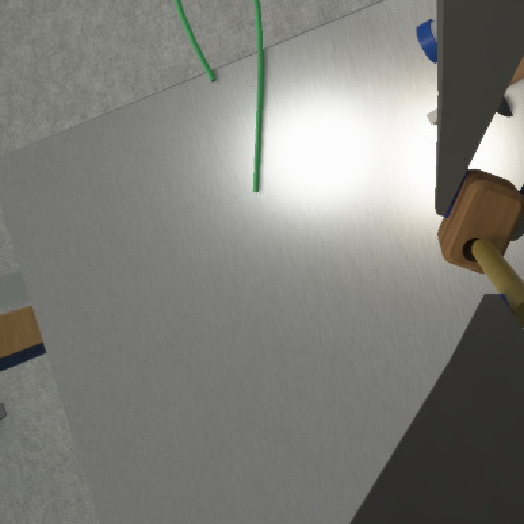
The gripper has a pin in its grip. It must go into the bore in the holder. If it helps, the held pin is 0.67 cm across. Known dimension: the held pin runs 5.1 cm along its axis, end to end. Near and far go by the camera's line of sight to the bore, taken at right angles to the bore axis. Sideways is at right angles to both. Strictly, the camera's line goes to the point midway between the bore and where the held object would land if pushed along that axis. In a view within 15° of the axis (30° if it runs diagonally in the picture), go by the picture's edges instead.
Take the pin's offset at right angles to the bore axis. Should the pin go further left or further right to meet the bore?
left
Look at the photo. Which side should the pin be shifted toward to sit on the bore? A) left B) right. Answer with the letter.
A
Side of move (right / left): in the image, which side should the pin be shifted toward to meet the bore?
Left
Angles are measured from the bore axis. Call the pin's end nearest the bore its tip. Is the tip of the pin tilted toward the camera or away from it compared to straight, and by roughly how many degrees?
Away from the camera, 6°
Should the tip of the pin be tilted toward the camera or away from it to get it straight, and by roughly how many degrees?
Toward the camera, 6°
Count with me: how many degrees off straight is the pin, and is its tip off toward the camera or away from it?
6 degrees, away from the camera.
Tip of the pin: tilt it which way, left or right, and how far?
4° to the right
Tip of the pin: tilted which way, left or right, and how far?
4° to the left
